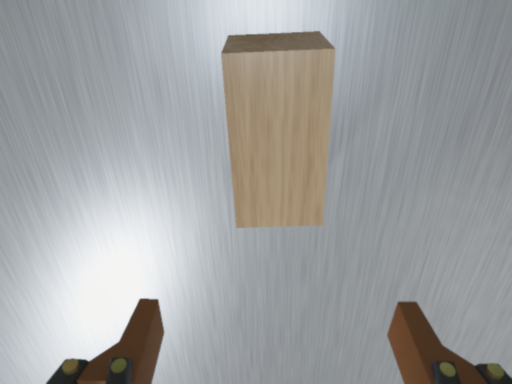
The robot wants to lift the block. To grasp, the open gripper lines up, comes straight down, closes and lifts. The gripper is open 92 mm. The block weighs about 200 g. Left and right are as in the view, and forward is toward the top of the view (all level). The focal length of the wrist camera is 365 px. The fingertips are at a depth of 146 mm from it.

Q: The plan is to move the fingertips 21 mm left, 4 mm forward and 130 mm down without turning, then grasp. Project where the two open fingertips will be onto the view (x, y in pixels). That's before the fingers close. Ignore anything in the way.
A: [172, 158] and [304, 160]

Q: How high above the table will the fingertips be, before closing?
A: 16 mm

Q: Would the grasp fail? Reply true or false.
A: true

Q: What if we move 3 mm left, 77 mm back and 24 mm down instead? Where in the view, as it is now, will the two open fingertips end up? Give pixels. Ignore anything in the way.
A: [185, 372] and [347, 374]

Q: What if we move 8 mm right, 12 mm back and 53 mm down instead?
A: [201, 251] and [372, 253]

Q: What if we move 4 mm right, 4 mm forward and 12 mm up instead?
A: [163, 336] and [414, 339]

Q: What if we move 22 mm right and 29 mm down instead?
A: [222, 266] and [419, 268]

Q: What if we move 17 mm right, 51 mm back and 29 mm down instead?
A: [218, 335] and [388, 337]

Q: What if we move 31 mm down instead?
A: [176, 262] and [371, 264]

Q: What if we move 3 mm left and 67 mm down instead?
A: [182, 217] and [348, 219]

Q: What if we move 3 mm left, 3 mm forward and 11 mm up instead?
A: [144, 336] and [393, 338]
